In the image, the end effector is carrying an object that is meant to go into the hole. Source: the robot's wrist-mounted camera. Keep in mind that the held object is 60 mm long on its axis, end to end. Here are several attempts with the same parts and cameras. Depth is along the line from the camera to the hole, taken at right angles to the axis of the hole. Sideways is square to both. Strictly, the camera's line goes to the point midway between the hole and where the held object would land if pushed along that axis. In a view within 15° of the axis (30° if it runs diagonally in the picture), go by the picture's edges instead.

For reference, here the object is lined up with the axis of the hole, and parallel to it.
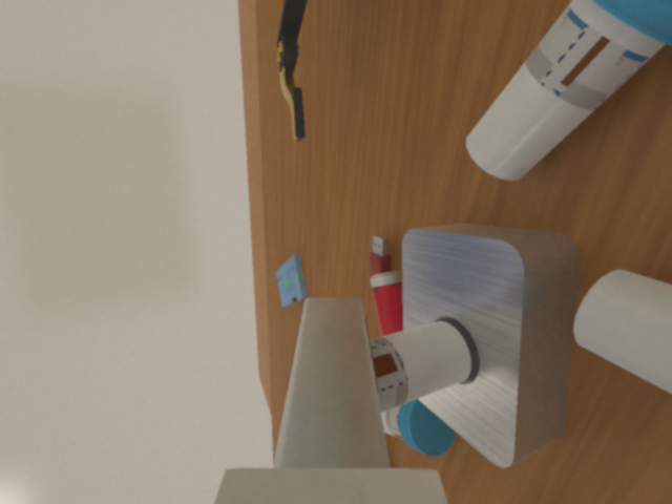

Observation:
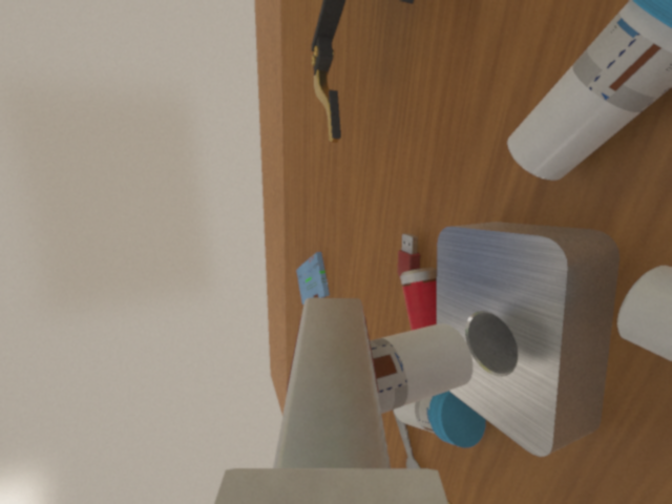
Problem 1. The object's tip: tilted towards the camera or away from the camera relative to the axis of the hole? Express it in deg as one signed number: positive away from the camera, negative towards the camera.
0
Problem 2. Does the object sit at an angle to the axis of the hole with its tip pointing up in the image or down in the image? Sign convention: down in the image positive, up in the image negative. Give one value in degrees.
0
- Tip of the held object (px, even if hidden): (451, 353)
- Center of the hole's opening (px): (489, 343)

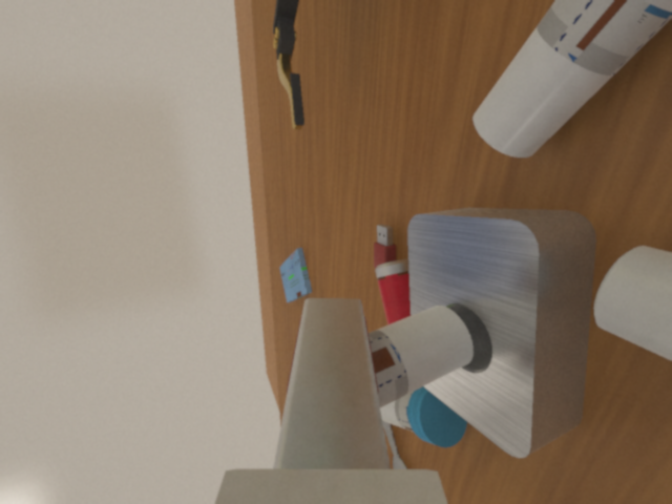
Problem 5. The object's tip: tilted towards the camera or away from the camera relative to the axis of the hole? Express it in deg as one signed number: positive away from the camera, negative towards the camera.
-5
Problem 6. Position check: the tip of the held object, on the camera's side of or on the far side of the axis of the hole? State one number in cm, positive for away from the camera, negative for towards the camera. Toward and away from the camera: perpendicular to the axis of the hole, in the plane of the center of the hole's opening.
0.14
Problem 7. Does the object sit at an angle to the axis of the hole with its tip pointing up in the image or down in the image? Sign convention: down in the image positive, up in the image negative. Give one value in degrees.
-5
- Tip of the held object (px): (451, 334)
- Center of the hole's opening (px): (463, 337)

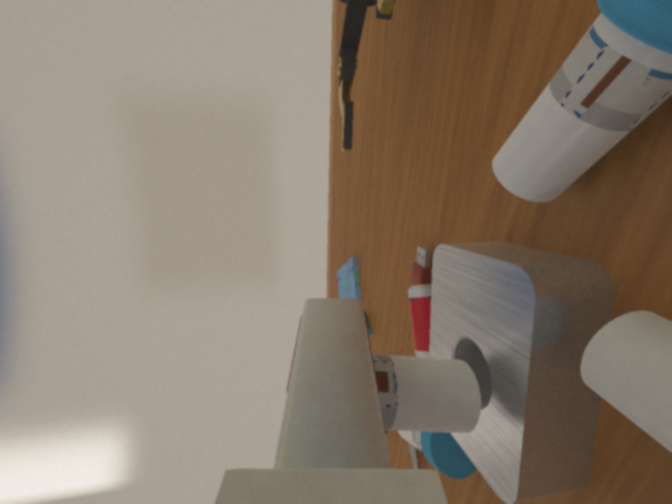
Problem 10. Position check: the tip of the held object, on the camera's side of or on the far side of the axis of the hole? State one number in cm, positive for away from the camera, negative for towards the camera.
-0.62
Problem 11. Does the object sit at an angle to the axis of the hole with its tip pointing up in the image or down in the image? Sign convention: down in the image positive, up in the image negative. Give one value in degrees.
9
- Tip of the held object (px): (463, 395)
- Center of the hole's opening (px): (469, 371)

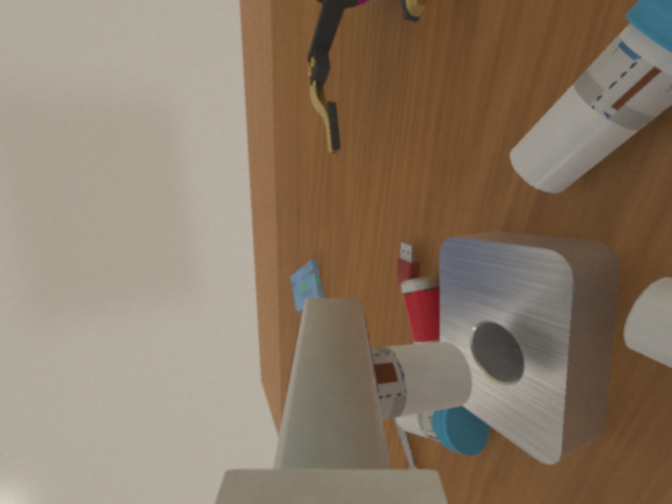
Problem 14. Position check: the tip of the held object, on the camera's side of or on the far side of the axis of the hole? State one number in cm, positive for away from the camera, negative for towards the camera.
0.18
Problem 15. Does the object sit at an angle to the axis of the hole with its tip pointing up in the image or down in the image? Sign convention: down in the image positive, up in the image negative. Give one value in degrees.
9
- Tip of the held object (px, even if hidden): (451, 372)
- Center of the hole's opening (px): (494, 352)

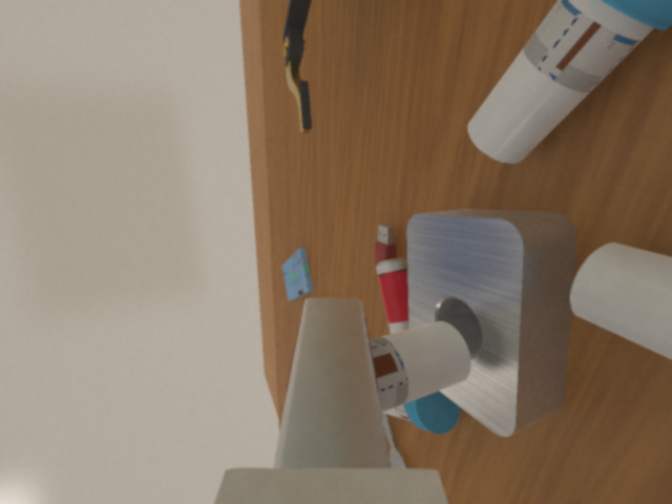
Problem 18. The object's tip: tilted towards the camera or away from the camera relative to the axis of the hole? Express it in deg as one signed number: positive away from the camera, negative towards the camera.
1
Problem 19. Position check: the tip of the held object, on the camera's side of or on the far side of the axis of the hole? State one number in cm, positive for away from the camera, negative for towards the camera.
-0.09
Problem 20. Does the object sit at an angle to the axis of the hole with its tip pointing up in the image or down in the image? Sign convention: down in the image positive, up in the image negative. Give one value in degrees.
0
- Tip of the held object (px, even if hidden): (449, 350)
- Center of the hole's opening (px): (456, 327)

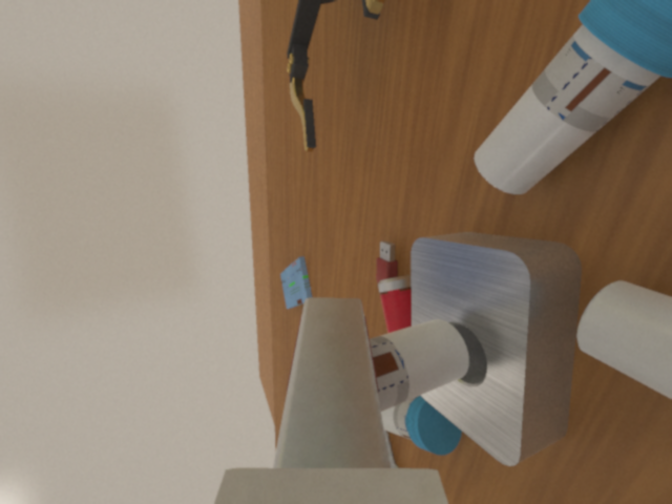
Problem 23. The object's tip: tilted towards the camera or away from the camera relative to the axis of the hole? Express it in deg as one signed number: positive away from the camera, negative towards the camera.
2
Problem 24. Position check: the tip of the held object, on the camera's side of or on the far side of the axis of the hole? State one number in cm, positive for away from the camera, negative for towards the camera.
-0.40
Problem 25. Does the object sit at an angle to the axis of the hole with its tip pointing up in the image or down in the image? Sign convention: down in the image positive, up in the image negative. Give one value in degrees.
-1
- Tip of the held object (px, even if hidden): (446, 348)
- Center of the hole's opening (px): (460, 353)
